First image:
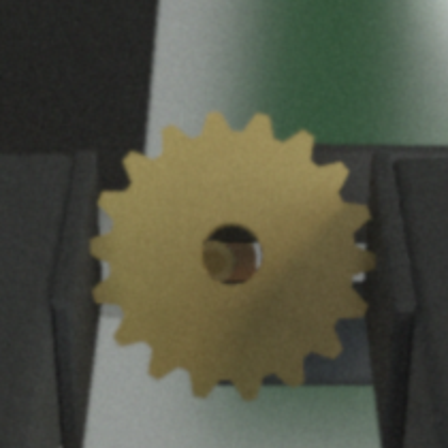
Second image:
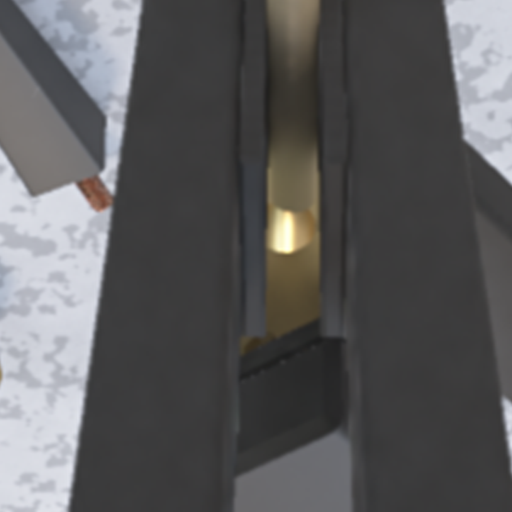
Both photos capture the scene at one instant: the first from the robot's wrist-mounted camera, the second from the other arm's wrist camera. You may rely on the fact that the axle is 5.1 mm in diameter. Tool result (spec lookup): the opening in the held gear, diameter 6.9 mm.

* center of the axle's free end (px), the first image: (212, 262)
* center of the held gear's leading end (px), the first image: (231, 255)
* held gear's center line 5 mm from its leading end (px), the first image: (231, 254)
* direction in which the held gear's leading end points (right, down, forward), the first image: [0.03, 0.17, 0.99]
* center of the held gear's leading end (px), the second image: (284, 225)
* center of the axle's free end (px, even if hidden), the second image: (293, 200)
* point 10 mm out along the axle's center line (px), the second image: (293, 259)
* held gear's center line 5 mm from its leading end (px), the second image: (284, 255)
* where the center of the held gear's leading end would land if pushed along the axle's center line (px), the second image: (284, 217)
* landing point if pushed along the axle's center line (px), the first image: (231, 255)
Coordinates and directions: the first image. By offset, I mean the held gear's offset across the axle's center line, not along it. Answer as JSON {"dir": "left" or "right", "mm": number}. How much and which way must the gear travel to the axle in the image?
{"dir": "left", "mm": 2.3}
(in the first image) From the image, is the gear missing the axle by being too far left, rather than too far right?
No
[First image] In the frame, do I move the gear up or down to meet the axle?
down
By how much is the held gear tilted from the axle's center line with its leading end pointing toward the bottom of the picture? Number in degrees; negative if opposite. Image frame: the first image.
1
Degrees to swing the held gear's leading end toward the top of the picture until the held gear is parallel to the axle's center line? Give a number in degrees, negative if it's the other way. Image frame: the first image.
1
